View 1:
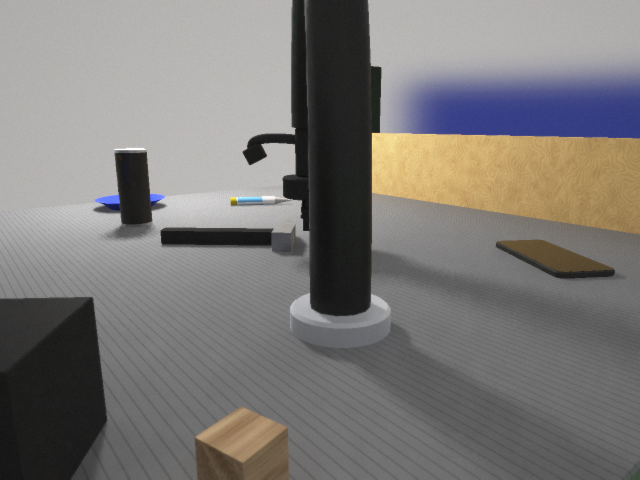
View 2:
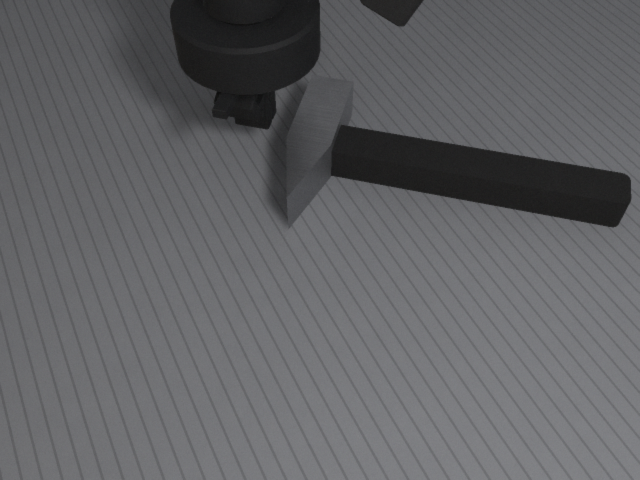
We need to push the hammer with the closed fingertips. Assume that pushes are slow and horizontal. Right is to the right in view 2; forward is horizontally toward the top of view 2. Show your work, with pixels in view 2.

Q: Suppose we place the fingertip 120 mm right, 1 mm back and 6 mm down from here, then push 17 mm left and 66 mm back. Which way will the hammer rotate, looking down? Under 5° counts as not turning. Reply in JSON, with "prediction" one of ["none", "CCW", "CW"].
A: Center of mass: [331, 141]
Path: [446, 124] to [429, 202]
Looking along the push, its line passes 68 mm left of the center of mass.
Pushing on the left turns it clockwise.
Answer: {"prediction": "CW"}
